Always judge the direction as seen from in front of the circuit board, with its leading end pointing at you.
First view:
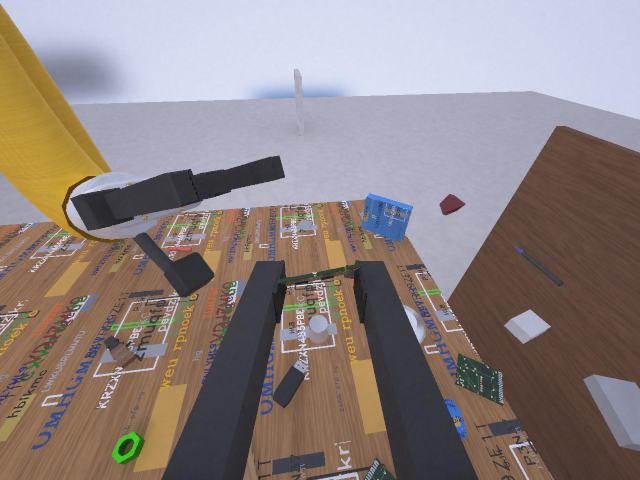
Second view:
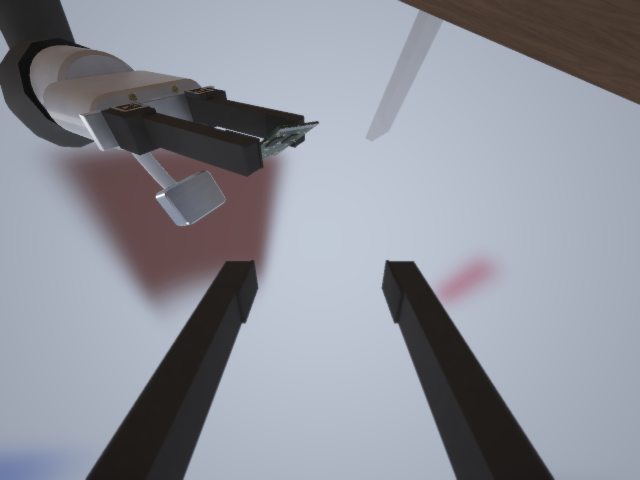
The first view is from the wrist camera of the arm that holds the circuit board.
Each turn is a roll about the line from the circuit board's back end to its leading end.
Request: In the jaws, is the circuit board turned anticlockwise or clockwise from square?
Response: Clockwise
